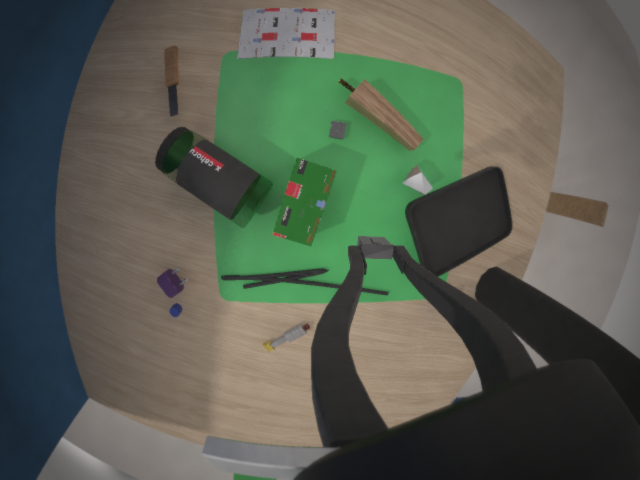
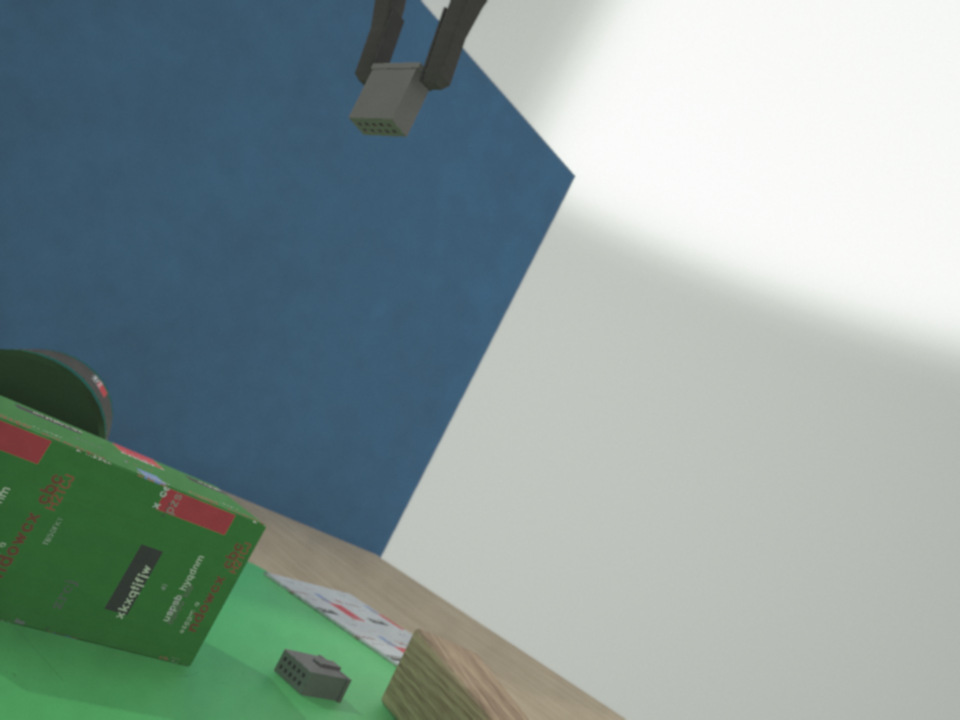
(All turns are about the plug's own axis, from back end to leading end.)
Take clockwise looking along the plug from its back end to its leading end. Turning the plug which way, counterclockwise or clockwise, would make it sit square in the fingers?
Counterclockwise
